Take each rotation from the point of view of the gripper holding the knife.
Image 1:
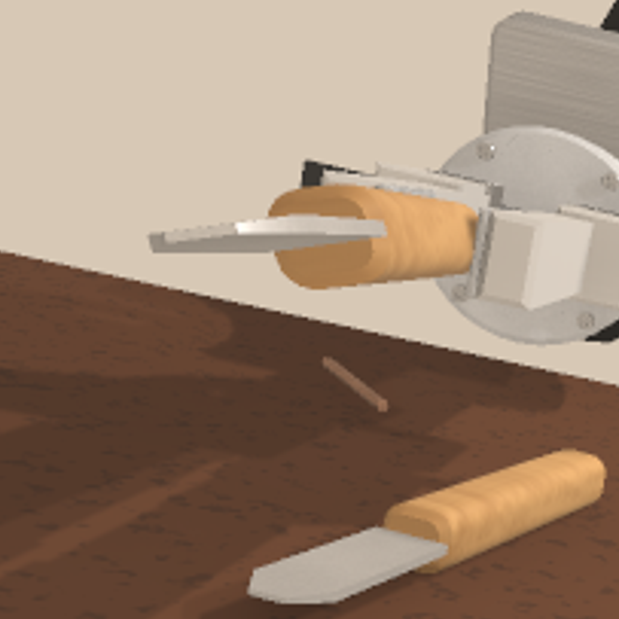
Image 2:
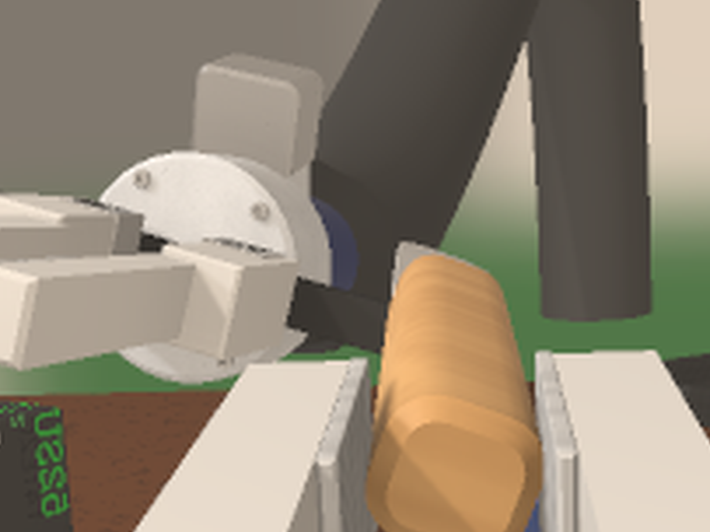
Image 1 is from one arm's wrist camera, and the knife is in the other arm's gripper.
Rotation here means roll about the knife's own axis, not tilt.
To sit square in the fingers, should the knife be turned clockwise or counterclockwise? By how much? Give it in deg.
counterclockwise, 22 degrees
